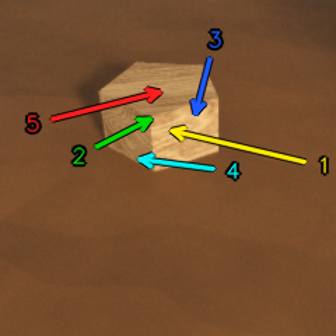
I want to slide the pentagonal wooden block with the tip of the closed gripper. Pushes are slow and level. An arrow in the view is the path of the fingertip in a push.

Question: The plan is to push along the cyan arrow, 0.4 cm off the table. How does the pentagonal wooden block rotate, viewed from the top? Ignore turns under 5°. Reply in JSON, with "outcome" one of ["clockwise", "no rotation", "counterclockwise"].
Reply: {"outcome": "clockwise"}
